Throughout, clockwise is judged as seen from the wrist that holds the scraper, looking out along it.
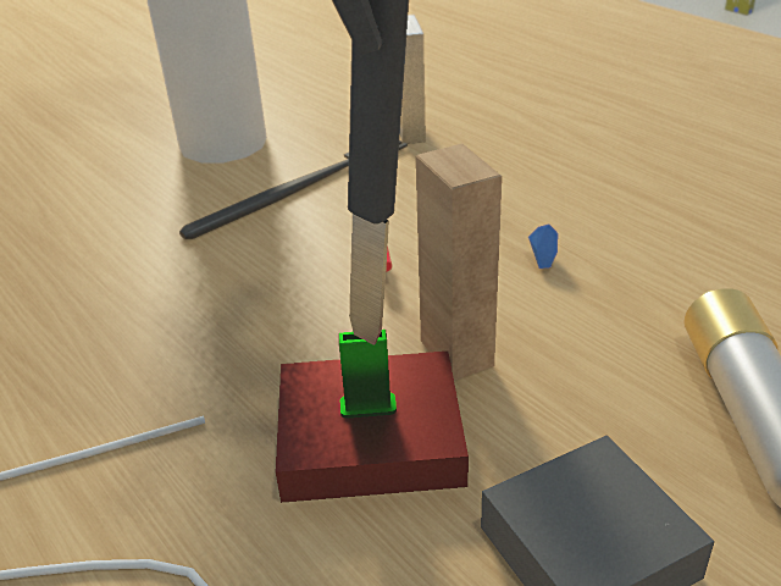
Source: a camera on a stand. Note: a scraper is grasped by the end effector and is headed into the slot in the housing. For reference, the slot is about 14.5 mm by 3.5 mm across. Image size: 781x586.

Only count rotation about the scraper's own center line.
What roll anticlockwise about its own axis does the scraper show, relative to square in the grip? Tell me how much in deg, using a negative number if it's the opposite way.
-21.9
